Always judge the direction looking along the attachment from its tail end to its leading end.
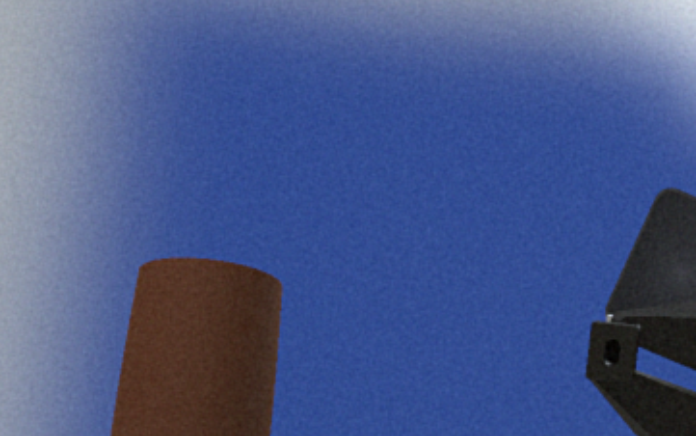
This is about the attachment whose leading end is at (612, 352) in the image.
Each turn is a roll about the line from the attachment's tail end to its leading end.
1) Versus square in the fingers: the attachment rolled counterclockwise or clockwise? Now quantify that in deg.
Clockwise, 18 deg

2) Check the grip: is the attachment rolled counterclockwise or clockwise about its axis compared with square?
Clockwise
